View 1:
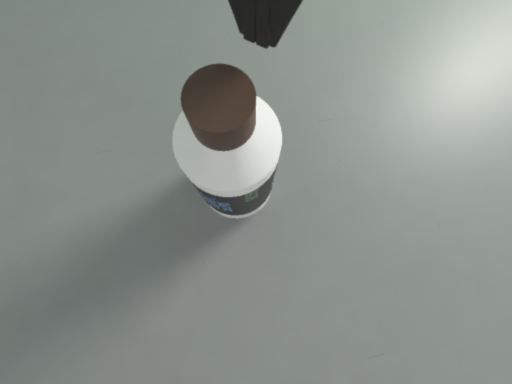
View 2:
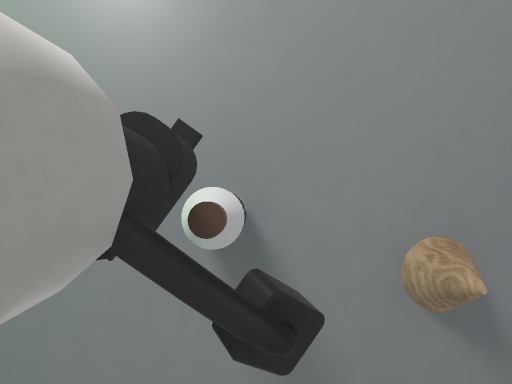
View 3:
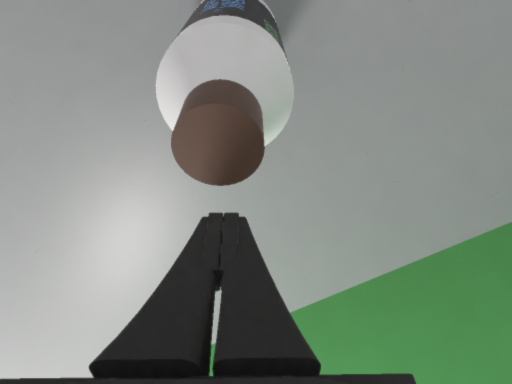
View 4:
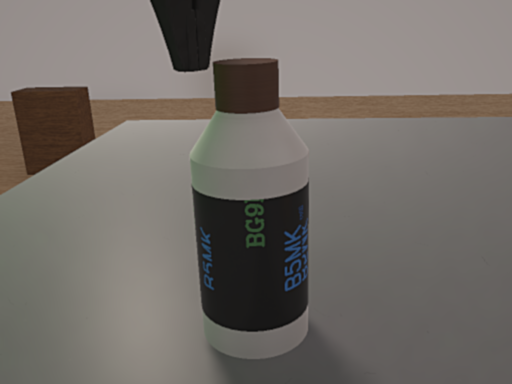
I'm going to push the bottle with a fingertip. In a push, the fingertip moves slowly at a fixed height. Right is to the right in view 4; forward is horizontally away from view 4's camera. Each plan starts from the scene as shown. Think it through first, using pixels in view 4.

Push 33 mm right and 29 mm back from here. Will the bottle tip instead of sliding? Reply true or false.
Center of mass: (252, 226)
Path: (191, 70) to (261, 75)
The push is 126 mm up, and the edge of the base is 27 mm past the center of mass.
Tipping takes table friction over about 0.2, and most tables have more.
Answer: true

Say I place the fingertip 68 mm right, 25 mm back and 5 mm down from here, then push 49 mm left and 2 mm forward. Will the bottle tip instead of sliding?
Center of mass: (252, 226)
Path: (343, 83) to (228, 86)
The push is 121 mm up, and the edge of the base is 27 mm past the center of mass.
Tipping takes table friction over about 0.2, and most tables have more.
Answer: Yes.
